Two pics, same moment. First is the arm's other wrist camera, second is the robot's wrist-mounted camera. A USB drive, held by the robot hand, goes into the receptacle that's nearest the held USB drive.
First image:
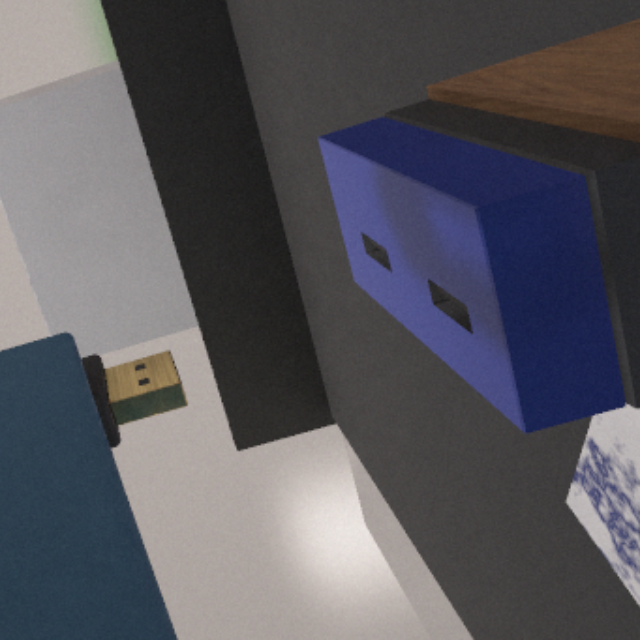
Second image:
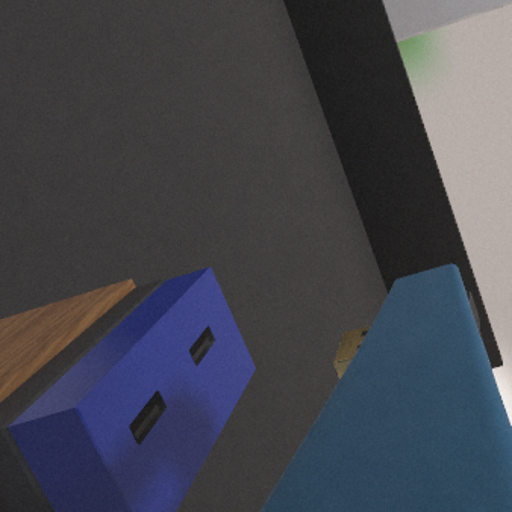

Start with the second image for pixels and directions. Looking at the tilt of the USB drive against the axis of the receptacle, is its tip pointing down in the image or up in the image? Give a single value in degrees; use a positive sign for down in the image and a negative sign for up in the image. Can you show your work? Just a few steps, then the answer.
Tip at [341, 355]
20 mm back along its center line: [431, 331]
If it were straight, that would be at [431, 329]
The difference has a component of 1.6 px down in the image
At about 4.98 px/mm, that's 1.6 / 4.98 = 0.3 mm
Its back end leans asin(0.3 / 20) = 1° that way, so its tip points up in the image
Answer: -1
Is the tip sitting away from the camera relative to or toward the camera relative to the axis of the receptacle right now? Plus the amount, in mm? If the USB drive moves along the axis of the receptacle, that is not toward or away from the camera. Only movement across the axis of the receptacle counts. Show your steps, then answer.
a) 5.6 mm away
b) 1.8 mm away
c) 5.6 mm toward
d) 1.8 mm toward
The second image: tip at [341, 355], receptacle at [148, 416]
The first image: tip at [179, 376], receptacle at [449, 305]
Let g be the gap along the axis, d the offset away from the second image's camera, and s the offset downward in the second image
s ≈ -0.9 mm
In the second image it looks 37.0 mm out along the axis: 0.82 g + 0.57 d = 37.0
In the first image it looks -1.0 mm across the axis (down is positive): -0.83 d - 0.55 s = -1.0
Solving: g = 43.9 mm, d = 1.8 mm
Answer: b
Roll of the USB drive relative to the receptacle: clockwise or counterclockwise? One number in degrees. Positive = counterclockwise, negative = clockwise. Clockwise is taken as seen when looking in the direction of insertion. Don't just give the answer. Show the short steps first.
Across its tip, its midline runs from [338, 346] to [345, 364]
Matched to the receptacle, that would run from [338, 346] to [345, 364]
So it's rolled about 0°
Answer: 0
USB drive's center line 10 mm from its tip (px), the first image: [121, 393]
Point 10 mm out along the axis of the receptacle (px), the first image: [386, 323]
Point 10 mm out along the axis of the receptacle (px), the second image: [191, 404]
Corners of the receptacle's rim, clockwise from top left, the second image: [158, 388], [167, 407], [138, 446], [128, 426]
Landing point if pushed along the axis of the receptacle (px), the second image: [153, 410]
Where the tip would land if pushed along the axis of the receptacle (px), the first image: [442, 300]
